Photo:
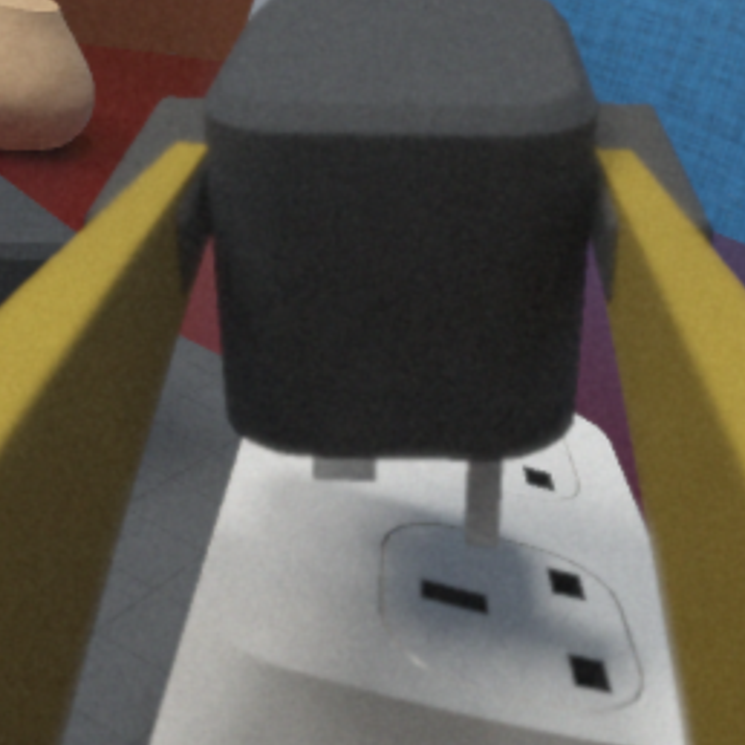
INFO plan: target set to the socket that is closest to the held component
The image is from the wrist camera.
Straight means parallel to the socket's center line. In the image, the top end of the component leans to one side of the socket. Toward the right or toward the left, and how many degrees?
Toward the left, 15°

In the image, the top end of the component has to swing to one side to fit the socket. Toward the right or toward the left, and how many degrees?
Toward the right, 15°

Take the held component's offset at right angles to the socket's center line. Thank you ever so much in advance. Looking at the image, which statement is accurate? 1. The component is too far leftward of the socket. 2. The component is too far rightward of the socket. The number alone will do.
1

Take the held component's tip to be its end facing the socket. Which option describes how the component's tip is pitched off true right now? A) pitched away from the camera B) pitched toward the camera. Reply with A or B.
A

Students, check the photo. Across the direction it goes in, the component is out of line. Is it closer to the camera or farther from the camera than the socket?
Farther
